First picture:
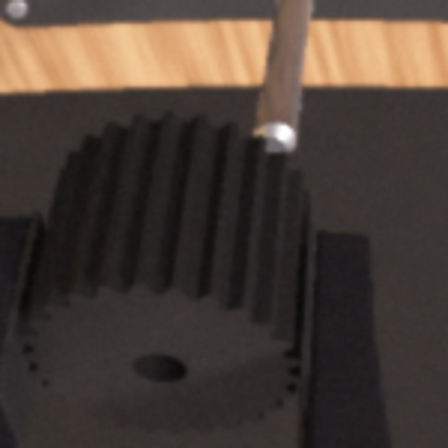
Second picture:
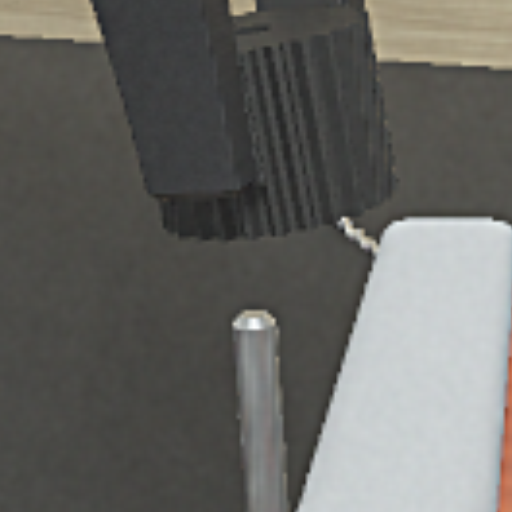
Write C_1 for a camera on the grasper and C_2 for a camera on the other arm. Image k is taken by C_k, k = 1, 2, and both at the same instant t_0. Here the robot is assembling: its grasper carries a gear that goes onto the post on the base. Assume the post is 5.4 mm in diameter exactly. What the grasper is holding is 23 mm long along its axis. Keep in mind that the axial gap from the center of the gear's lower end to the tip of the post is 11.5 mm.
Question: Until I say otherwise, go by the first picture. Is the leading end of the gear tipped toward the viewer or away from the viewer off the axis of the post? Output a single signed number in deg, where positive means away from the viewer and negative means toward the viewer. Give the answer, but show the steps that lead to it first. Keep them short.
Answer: Leading end at (183, 201)
20 mm back along its center line: (163, 346)
If it were straight, that would be at (158, 331)
The difference has a component of 14.5 px away from the viewer
At about 5.97 px/mm, that's 14.5 / 5.97 = 2.4 mm
Its tail end leans asin(2.4 / 20) = 7° that way, so its leading end points toward the viewer
=> -7
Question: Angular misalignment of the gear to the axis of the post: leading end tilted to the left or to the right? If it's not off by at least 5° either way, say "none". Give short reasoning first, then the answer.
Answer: Leading end at (183, 201)
20 mm back along its center line: (163, 346)
If it were straight, that would be at (158, 331)
The difference has a component of 6.0 px to the right
At about 9.36 px/mm, that's 6.0 / 9.36 = 0.6 mm
Its tail end leans asin(0.6 / 20) = 2° that way, so its leading end points to the left
=> none
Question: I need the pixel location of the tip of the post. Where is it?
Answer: (273, 146)
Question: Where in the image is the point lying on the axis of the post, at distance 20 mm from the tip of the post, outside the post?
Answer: (259, 260)
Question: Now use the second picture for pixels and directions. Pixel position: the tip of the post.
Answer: (253, 313)
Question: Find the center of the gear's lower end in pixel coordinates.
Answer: (281, 205)
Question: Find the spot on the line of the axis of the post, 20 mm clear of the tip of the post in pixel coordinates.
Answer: (242, 161)
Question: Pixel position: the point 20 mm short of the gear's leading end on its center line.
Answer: (252, 52)
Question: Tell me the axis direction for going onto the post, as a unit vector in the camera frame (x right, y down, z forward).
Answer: [-0.01, 0.93, 0.36]
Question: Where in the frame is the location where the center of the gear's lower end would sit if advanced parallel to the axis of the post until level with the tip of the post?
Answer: (287, 289)
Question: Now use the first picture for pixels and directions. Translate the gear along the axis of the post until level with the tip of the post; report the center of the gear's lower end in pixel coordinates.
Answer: (196, 140)
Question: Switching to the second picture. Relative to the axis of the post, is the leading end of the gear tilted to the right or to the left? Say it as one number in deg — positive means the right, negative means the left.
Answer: 7
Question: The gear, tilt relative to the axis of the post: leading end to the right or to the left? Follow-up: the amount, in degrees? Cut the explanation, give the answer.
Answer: right, 7°
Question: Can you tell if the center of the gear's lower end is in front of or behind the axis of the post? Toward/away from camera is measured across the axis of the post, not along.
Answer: behind
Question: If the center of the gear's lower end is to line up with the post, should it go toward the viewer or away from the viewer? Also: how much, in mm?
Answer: toward, 8.6 mm
